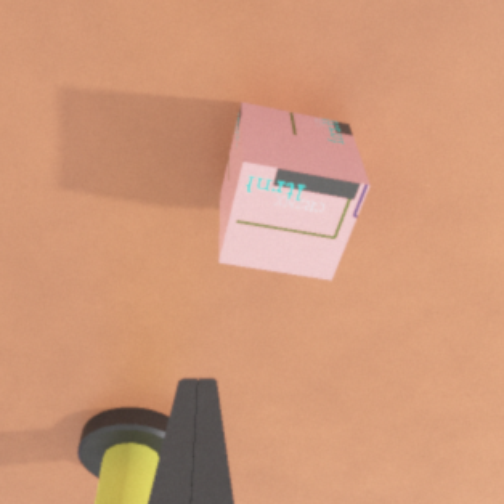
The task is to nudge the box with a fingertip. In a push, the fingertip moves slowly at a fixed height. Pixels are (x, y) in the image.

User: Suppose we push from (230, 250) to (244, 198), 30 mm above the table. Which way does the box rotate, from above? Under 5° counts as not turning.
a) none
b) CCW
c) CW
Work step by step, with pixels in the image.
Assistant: In the image, it goes mostly up.
The center of mass is at (286, 190).
The push's line passes left of the center of mass.
Pushing up, left of the center of mass, turns it clockwise.
Answer: c
